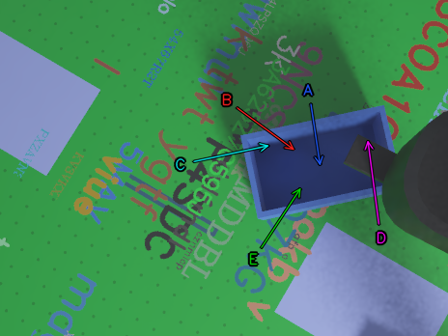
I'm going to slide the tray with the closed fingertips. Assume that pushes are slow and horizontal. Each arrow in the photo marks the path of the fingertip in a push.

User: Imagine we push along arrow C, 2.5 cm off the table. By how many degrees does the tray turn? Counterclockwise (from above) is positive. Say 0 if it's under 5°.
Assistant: -10

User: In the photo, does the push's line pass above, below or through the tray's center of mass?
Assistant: Above it
